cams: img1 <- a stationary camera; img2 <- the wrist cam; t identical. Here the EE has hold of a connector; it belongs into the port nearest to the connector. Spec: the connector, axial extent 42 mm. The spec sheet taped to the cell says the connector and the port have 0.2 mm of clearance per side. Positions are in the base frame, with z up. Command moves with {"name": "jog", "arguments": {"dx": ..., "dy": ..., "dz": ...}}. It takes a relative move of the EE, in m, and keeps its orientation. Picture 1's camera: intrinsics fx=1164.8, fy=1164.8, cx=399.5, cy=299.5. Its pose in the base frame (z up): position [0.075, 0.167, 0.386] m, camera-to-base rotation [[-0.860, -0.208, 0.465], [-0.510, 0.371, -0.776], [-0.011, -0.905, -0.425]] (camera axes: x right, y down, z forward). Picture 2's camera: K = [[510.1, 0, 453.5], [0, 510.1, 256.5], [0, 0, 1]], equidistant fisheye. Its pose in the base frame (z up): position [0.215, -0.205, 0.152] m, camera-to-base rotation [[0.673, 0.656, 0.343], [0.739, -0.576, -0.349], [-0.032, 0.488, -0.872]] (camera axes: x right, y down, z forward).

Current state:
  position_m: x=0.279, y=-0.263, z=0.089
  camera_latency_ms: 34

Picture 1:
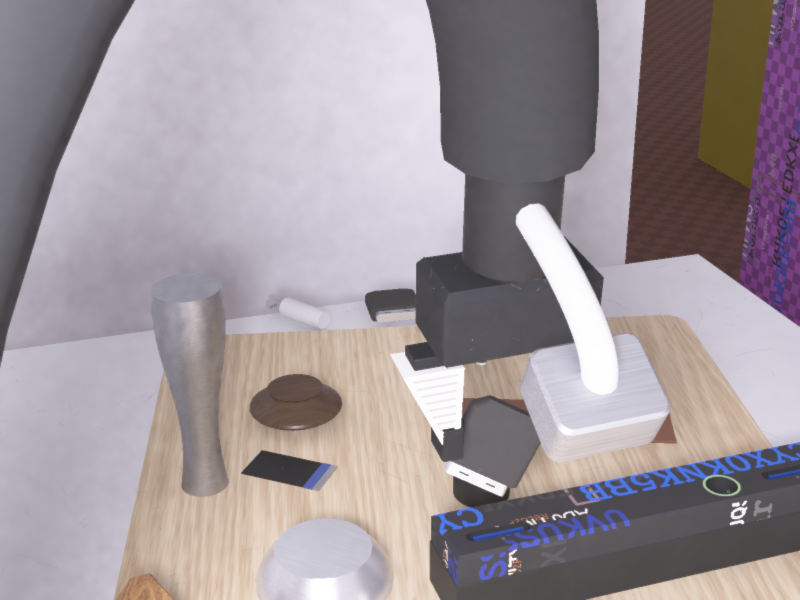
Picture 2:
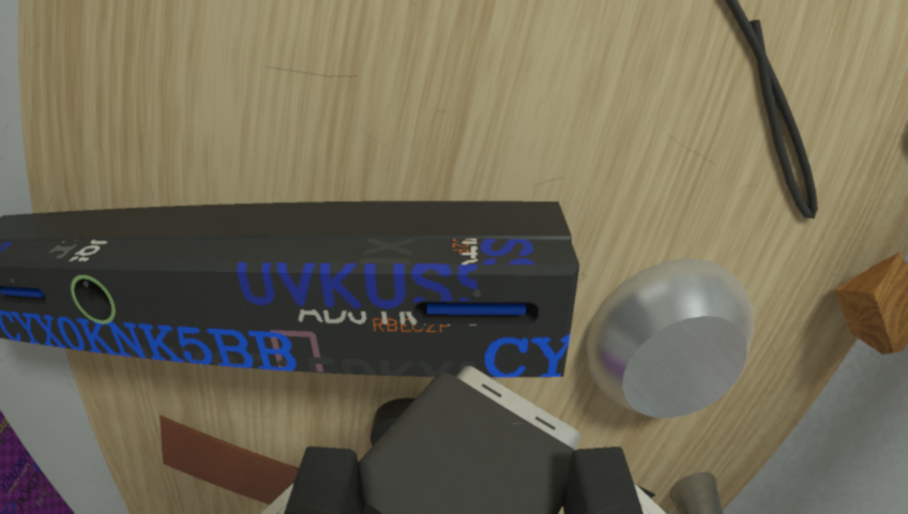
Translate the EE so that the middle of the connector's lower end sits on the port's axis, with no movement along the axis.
{"name": "jog", "arguments": {"dx": -0.013, "dy": -0.002, "dz": 0.000}}
